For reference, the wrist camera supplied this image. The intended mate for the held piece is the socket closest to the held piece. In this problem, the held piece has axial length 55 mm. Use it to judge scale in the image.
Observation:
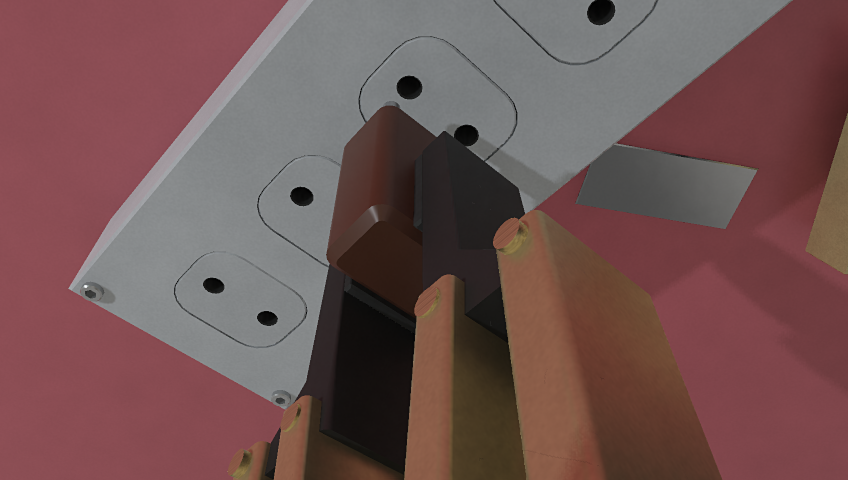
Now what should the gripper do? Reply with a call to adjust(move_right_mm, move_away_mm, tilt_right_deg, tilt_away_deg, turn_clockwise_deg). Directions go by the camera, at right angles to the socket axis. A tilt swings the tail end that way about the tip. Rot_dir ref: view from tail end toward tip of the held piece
adjust(3.8, -1.3, -1, -1, 1)
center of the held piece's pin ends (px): [422, 132]
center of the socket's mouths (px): [438, 112]
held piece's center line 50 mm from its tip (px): [421, 268]
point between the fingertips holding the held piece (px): [423, 215]
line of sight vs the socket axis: 27 degrees
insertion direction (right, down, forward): [0.02, -0.60, 0.80]
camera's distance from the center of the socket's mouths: 18.2 cm
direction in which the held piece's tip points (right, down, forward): [0.00, -0.61, 0.79]
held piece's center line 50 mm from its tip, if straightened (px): [417, 266]
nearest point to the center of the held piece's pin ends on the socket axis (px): [438, 127]
